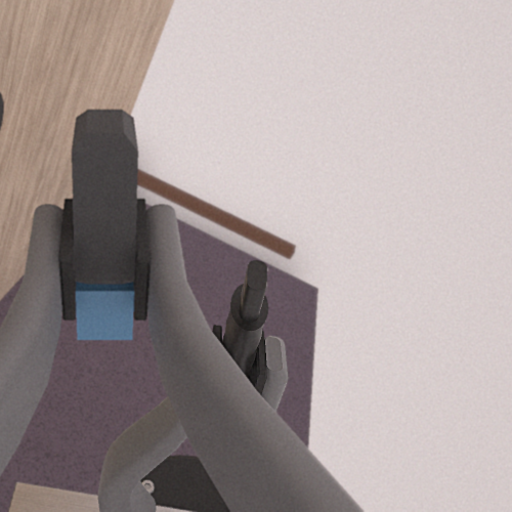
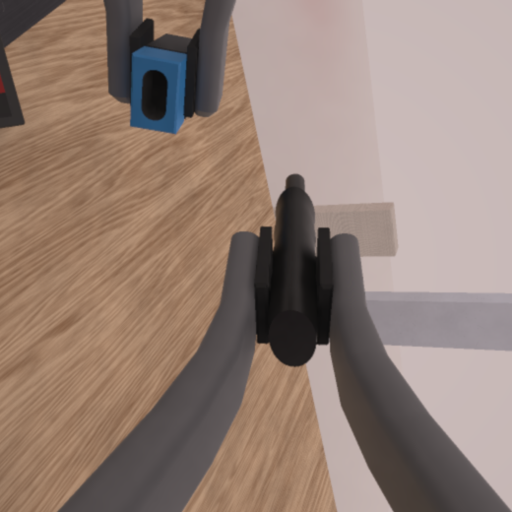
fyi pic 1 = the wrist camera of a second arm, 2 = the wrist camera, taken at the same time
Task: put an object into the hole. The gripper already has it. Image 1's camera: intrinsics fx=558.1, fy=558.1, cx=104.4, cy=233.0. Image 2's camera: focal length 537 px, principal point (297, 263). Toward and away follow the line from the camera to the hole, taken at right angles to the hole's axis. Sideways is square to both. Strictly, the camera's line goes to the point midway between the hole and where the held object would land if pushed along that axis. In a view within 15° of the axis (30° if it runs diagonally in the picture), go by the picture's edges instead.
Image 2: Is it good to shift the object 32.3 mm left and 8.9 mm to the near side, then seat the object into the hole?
No. Swing the object's back end 10° to the near side, pivoting on its tip. Roll it 14° clockwise, as seen from its back end. Then make that move, and push it straight in.
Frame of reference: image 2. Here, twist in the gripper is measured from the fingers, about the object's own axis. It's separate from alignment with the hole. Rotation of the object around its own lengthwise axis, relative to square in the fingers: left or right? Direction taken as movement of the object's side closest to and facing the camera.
Left
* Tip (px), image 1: (257, 274)
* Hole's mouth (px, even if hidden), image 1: (104, 314)
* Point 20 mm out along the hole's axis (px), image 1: (104, 395)
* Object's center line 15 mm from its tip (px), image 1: (245, 323)
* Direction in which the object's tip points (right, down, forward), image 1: [0.00, -0.75, -0.66]
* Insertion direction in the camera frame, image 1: [0.00, -0.86, -0.51]
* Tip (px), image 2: (295, 191)
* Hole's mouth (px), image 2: (154, 95)
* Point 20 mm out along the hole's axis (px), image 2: (128, 122)
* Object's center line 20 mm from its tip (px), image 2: (294, 250)
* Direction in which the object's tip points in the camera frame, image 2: [0.01, -0.64, 0.77]
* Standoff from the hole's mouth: 1.3 mm
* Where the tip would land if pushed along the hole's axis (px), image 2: (295, 189)
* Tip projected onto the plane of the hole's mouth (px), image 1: (258, 269)
